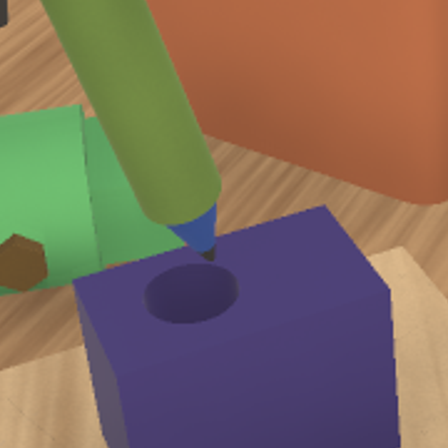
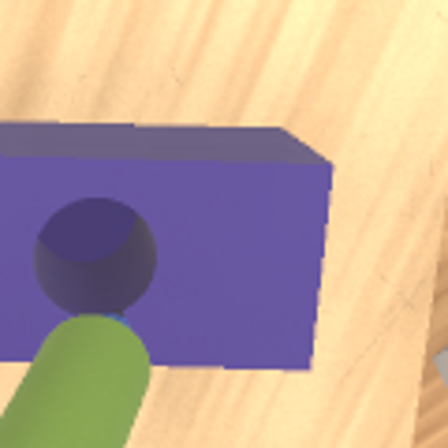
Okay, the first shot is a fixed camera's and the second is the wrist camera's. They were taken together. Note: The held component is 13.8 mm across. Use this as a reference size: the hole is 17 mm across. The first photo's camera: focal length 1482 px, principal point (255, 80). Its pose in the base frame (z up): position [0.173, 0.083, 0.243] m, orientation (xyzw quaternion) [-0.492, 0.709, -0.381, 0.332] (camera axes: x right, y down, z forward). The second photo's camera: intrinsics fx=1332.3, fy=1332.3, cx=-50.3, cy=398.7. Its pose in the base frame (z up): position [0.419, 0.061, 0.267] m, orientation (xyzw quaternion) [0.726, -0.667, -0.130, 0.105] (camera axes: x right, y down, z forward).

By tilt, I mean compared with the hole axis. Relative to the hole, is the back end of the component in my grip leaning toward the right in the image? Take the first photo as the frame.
No
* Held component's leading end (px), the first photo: (211, 258)
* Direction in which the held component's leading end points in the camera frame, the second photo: [0.29, -0.43, 0.86]
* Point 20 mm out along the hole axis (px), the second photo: (103, 295)

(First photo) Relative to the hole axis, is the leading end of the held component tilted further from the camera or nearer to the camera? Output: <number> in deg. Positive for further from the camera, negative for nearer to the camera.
11

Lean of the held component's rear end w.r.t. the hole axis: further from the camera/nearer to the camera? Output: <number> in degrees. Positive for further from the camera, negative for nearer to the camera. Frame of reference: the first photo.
-11

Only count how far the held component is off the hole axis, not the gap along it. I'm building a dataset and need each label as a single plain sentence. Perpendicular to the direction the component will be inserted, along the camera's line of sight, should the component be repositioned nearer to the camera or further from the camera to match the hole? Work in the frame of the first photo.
It should be repositioned further from the camera.

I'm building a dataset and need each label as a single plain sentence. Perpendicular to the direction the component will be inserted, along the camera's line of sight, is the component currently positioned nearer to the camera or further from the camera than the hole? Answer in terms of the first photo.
It is positioned nearer to the camera.
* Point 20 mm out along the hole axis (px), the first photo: (177, 197)
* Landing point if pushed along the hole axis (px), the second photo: (114, 297)
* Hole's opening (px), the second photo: (95, 258)
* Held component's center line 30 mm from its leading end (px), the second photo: (71, 416)
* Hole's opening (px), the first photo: (191, 292)
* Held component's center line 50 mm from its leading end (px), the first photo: (112, 40)
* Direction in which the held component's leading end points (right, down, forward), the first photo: [0.27, 0.72, 0.64]
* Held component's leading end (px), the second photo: (119, 316)
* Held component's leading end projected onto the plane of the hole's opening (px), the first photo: (217, 305)
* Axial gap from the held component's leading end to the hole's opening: 9.9 mm

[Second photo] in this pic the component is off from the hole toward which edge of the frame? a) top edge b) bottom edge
b

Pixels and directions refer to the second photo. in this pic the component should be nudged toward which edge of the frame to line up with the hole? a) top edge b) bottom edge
a

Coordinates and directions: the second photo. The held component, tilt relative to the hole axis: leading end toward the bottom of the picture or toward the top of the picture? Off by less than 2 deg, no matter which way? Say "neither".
Up

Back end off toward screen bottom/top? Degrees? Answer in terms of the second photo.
Toward screen bottom, 7°

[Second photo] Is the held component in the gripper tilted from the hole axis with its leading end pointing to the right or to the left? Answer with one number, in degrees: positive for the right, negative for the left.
14
